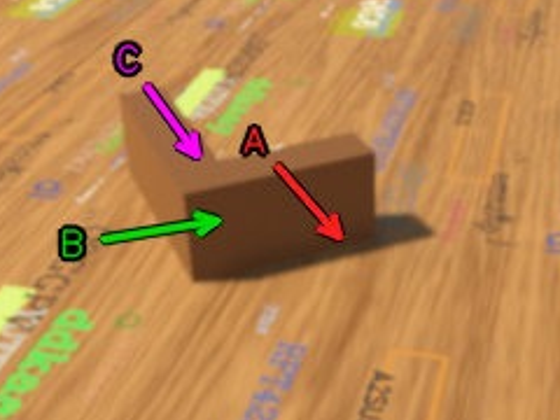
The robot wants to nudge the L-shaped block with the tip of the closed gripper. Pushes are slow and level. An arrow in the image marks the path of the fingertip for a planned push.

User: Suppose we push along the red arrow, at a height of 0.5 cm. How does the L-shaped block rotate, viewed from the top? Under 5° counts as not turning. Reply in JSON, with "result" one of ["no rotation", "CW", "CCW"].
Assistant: {"result": "CW"}
